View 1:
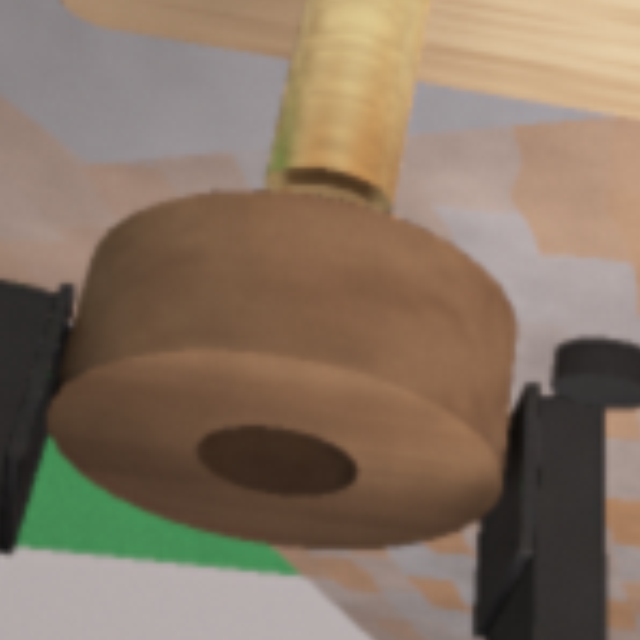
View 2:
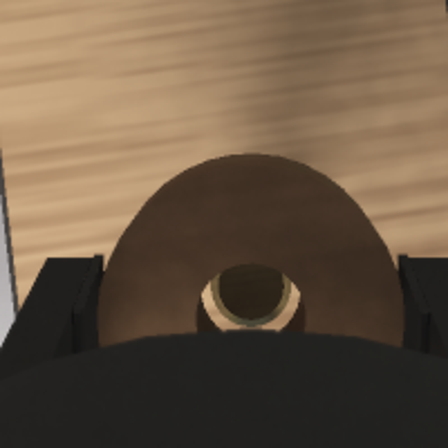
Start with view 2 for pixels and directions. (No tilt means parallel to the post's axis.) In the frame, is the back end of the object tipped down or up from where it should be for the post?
down
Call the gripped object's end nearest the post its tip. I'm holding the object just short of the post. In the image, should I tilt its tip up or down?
Down
